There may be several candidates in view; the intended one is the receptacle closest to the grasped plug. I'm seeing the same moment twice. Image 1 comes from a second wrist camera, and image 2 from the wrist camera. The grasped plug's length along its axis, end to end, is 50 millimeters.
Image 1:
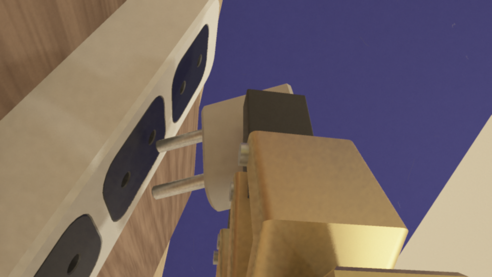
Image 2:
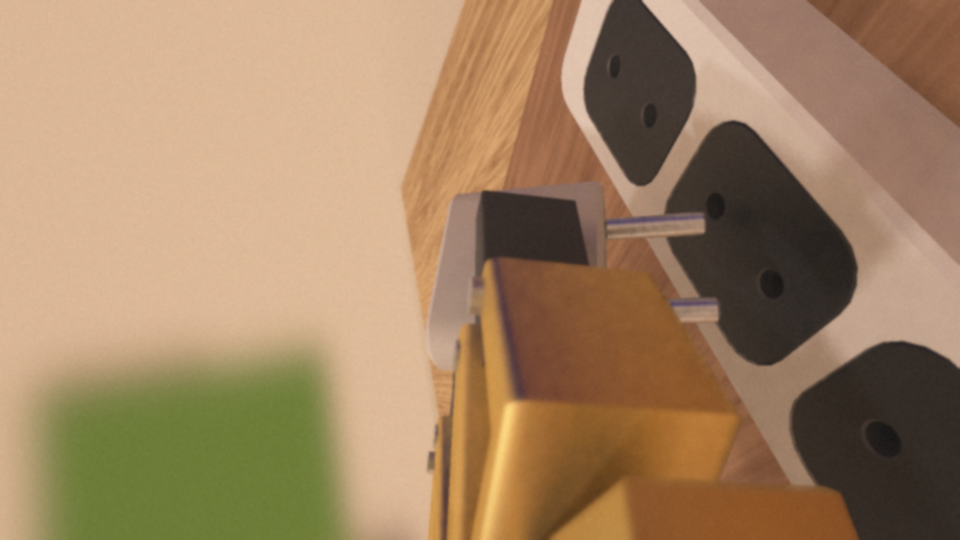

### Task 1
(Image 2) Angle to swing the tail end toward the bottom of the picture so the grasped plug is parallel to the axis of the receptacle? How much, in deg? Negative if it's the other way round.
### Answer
6

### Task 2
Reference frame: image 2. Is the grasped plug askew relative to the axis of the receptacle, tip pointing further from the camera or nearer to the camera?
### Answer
Nearer

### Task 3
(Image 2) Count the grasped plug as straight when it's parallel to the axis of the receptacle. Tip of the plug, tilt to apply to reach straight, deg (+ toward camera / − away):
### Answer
-32°

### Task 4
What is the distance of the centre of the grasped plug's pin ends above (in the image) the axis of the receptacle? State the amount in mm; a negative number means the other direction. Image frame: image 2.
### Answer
-3

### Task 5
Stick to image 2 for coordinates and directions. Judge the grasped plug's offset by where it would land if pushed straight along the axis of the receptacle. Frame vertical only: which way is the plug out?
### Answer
Toward the bottom

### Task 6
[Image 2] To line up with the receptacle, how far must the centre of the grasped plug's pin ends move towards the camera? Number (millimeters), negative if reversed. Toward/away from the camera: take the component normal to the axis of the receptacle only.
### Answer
0

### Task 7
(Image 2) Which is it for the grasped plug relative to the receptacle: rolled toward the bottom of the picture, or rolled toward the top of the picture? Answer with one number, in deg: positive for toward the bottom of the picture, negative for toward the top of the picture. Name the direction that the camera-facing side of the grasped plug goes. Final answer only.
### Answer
0

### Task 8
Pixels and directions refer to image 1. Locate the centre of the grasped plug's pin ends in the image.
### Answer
(155, 168)

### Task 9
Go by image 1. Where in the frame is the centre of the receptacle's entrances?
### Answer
(139, 157)

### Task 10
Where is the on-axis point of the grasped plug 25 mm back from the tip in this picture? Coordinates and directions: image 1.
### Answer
(227, 150)

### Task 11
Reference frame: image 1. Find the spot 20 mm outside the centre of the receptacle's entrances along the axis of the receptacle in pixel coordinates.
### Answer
(194, 176)

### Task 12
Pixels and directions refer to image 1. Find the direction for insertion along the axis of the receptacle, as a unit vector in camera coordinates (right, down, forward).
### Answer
[-0.95, -0.31, 0.05]

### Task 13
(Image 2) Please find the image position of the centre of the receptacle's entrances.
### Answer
(740, 243)

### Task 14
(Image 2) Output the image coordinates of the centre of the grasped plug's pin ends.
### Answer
(712, 263)

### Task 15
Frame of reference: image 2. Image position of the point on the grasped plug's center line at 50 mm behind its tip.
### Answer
(449, 276)

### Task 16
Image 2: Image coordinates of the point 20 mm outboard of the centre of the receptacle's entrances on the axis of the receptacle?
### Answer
(647, 256)

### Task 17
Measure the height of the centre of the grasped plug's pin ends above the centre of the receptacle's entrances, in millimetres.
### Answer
7 mm

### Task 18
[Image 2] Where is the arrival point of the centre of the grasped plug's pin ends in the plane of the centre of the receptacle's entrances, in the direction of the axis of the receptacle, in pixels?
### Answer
(744, 258)

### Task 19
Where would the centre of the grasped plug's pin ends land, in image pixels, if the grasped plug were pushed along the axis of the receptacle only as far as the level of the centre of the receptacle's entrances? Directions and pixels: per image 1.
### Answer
(135, 161)

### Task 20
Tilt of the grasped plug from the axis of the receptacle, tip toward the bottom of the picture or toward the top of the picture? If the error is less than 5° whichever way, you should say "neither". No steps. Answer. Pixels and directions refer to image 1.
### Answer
Down

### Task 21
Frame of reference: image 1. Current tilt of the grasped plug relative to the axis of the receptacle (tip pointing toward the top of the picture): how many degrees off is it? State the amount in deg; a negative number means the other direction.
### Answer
-31
